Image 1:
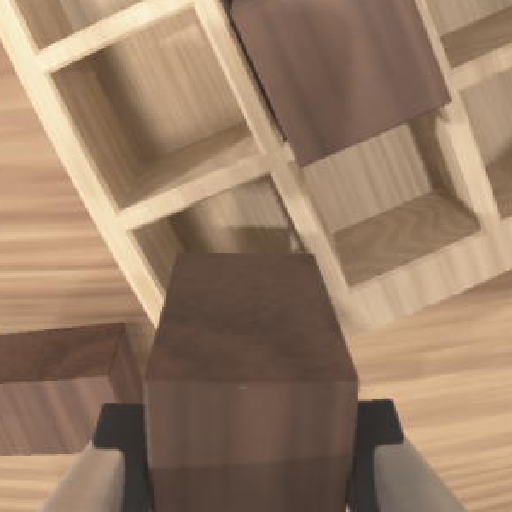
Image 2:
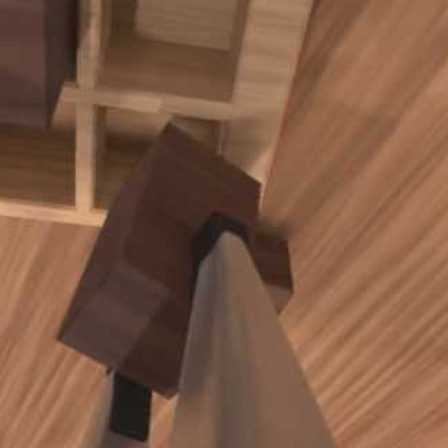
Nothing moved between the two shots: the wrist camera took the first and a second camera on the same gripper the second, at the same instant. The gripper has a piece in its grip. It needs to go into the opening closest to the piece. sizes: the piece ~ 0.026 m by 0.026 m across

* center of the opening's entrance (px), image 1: (231, 267)
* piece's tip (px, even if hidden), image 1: (244, 314)
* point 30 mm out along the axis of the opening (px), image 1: (229, 353)
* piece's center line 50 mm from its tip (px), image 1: (250, 467)
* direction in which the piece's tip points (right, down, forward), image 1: [-0.04, -0.10, 0.99]
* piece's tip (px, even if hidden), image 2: (185, 190)
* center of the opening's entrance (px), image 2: (156, 169)
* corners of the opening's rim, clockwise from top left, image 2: (96, 106), (227, 123), (208, 224), (93, 210)
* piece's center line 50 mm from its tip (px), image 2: (148, 333)
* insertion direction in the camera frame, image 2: [0.00, -0.71, 0.71]
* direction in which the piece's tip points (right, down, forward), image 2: [0.11, -0.64, 0.76]
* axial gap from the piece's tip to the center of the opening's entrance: 6.5 mm
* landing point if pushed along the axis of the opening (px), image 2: (186, 174)
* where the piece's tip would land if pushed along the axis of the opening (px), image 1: (244, 297)
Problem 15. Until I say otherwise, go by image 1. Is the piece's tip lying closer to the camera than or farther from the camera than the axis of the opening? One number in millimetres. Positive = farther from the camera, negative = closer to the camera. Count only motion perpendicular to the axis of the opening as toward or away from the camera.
7.0
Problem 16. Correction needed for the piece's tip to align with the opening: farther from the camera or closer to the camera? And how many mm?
closer, 7.0 mm
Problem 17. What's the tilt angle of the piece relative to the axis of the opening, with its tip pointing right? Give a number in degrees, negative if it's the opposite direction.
0
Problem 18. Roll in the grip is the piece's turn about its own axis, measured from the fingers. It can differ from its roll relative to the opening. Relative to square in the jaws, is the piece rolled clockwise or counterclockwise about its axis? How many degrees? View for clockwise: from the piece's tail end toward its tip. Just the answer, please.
clockwise, 2°
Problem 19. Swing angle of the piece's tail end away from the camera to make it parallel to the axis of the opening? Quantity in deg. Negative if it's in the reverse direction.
8
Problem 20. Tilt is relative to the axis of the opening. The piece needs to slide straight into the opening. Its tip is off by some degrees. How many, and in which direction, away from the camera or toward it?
8 degrees, away from the camera.
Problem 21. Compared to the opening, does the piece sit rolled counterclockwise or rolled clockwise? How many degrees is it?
clockwise, 25°
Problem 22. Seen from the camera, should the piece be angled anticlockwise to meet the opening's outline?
Yes
